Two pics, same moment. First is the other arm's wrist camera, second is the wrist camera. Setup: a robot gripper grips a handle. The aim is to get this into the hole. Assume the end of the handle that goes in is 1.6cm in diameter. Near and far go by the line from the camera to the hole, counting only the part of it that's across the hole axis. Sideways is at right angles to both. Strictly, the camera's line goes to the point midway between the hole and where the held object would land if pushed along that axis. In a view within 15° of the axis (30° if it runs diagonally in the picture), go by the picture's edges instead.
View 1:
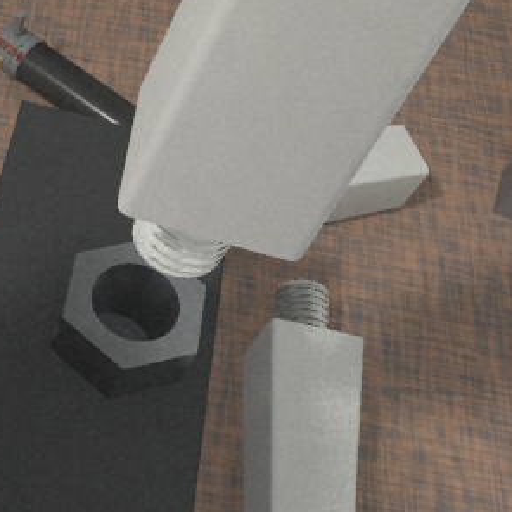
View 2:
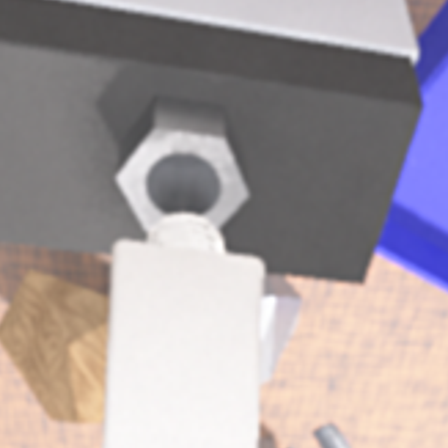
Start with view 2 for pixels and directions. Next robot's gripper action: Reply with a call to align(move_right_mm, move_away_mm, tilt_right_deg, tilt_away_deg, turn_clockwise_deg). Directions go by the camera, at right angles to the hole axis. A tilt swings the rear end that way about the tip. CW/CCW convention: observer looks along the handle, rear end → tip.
align(-0.6, 1.6, 1, 2, 0)
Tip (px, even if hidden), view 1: (176, 240)
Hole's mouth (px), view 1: (135, 301)
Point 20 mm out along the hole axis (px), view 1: (163, 243)
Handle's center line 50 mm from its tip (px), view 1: (302, 13)
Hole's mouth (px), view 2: (183, 186)
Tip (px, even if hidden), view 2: (185, 245)
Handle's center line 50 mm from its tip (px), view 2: (177, 424)
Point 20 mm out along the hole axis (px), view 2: (182, 244)
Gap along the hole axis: 22.3 mm
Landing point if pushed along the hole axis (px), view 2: (186, 180)
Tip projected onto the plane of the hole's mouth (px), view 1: (144, 305)
